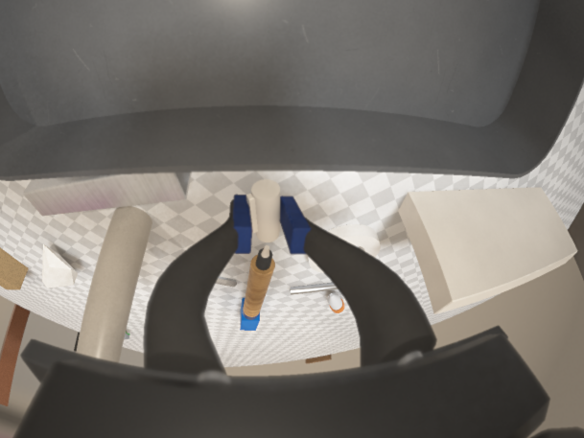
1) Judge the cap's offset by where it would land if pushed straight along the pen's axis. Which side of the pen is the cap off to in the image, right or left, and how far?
Left, 1.2 mm
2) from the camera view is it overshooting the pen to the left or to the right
to the left
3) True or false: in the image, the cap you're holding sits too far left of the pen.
True
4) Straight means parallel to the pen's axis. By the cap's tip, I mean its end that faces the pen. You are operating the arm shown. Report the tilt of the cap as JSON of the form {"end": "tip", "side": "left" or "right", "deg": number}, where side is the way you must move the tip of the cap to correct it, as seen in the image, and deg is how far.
{"end": "tip", "side": "left", "deg": 8}
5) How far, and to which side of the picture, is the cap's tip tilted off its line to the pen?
8° to the right
